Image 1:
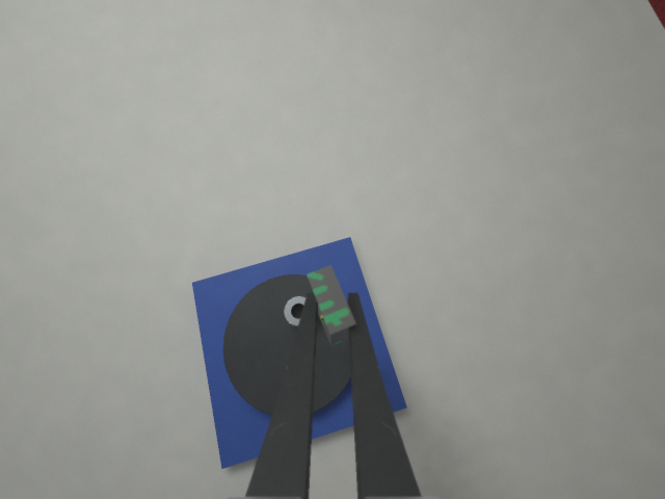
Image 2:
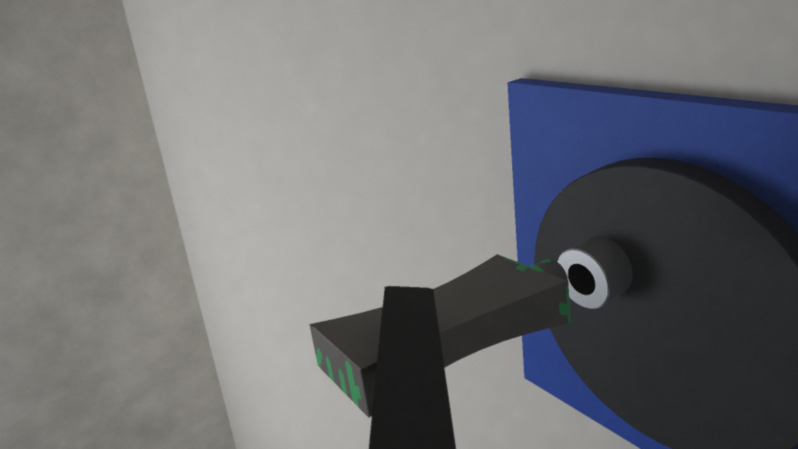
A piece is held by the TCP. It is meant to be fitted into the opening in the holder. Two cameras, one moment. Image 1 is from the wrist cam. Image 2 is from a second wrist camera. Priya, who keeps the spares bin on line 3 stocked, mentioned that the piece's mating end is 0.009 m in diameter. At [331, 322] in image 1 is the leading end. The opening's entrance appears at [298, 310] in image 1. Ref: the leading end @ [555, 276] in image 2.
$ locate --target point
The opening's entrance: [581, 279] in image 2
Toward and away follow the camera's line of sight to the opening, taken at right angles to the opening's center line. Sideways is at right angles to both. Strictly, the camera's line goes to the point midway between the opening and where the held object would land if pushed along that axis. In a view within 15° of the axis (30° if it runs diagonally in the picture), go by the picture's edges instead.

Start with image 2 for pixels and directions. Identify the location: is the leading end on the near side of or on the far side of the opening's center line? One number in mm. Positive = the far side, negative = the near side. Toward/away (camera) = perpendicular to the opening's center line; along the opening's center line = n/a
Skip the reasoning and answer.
-23.1

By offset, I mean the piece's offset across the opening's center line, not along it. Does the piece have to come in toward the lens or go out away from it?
out

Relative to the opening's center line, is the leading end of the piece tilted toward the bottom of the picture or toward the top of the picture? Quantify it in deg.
Down, 5°

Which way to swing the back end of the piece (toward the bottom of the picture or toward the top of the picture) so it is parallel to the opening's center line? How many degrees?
Down, 5°

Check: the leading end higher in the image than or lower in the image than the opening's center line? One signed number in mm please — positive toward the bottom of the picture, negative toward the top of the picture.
-4.0

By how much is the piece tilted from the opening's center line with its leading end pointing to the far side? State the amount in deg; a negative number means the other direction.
-2
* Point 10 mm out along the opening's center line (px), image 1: [296, 309]
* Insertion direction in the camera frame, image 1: [0.02, 0.29, 0.96]
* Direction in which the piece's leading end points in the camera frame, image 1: [0.00, 0.38, 0.92]
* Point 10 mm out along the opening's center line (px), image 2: [558, 292]
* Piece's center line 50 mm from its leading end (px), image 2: [371, 353]
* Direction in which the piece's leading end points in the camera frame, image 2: [0.85, -0.27, 0.45]
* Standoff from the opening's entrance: 27.8 mm
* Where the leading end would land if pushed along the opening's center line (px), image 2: [625, 236]
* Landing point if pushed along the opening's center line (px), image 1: [332, 324]
